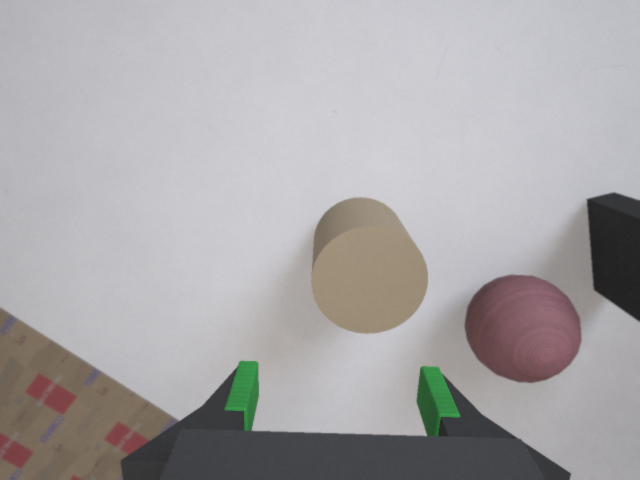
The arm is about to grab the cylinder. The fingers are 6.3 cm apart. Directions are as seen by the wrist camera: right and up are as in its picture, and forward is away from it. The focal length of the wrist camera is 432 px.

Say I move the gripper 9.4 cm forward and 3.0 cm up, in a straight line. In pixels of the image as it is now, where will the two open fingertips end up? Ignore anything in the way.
(281, 280) and (384, 283)

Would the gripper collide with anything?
Yes.
